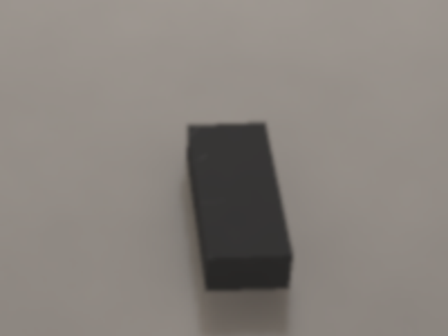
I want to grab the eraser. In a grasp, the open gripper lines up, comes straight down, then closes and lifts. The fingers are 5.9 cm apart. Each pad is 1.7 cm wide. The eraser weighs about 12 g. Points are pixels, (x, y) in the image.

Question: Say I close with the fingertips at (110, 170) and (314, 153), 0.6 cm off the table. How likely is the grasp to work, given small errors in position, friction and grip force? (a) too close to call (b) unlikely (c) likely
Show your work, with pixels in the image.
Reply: Way in: clear.
The fingers overlap it by 0.7 cm from their tips.
Width at the pads: 2.1 cm
Once gripped, the pads press on it head-on.
Weight: about 12 g
Center of mass: (236, 203), 2.0 cm horizontally from the middle of where it's gripped
The pads can hold that.
Answer: c
